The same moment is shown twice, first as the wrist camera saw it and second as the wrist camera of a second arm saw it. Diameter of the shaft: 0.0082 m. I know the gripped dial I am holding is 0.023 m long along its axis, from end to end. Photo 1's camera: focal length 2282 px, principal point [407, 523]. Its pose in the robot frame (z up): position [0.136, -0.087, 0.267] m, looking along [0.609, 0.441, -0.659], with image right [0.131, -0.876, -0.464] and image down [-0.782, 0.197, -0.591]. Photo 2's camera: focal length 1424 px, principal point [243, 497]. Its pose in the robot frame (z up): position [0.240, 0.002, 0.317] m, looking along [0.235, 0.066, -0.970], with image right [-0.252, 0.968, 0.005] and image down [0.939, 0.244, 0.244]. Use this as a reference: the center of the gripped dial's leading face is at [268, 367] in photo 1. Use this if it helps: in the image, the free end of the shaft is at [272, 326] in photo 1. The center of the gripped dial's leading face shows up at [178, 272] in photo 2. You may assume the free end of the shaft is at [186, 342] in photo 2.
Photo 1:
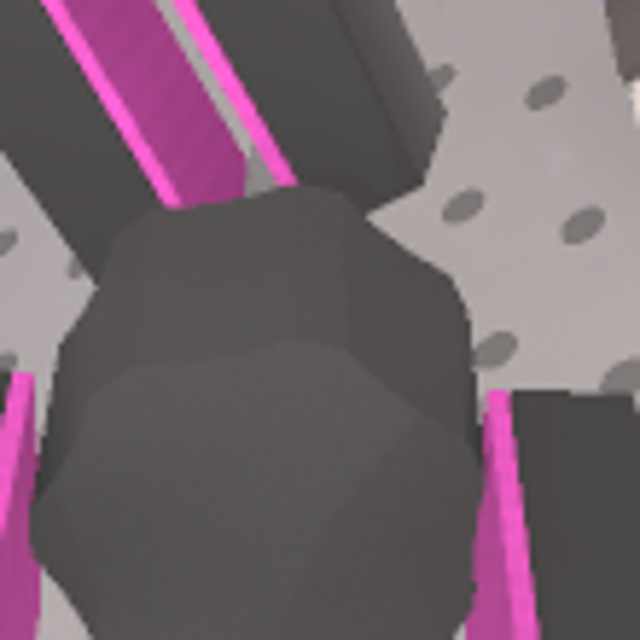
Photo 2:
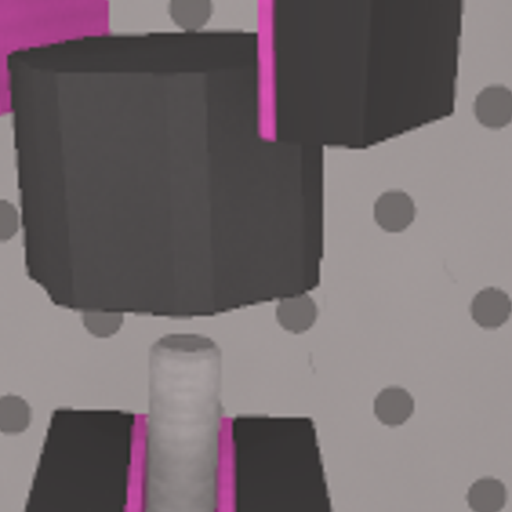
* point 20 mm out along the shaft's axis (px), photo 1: [253, 470]
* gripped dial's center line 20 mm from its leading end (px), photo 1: [263, 510]
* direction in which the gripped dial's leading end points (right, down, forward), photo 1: [-0.03, -0.58, 0.82]
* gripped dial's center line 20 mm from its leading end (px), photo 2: [170, 85]
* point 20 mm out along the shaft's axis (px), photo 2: [192, 163]
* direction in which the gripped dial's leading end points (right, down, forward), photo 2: [0.03, 0.91, 0.42]
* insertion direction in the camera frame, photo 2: [-0.05, 0.92, 0.40]
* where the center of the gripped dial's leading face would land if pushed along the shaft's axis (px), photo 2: [176, 345]
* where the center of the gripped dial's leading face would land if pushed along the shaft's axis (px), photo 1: [276, 310]
